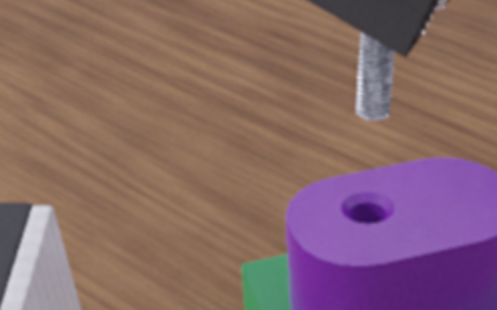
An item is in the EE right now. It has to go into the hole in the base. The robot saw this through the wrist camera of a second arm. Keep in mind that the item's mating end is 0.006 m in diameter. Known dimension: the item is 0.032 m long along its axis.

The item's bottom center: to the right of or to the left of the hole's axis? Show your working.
Bottom at (373, 112), hole at (367, 207)
Gap along the axis ≈ 19.1 mm
Pushed straight in, it lands at (371, 201)
Its miss has a component of 3.9 px to the right
Scale that way ≈ 5.42 px/mm
Offset = 3.9 / 5.42 = 0.7 mm
Answer: Right
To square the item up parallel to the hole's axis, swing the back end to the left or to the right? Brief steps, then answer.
Bottom at (373, 112)
10 mm back along its center line: (376, 61)
If it were straight, that would be at (373, 62)
The difference has a component of 2.8 px to the right
At about 5.87 px/mm, that's 2.8 / 5.87 = 0.5 mm
Its back end leans asin(0.5 / 10) = 3° that way, so its bottom points to the left
Answer: Left
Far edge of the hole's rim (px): (367, 196)
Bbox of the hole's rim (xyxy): [348, 196, 387, 219]
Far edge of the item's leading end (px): (373, 104)
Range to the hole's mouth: 20.3 cm
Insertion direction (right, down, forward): [-0.01, 0.82, 0.57]
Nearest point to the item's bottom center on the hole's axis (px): (368, 119)
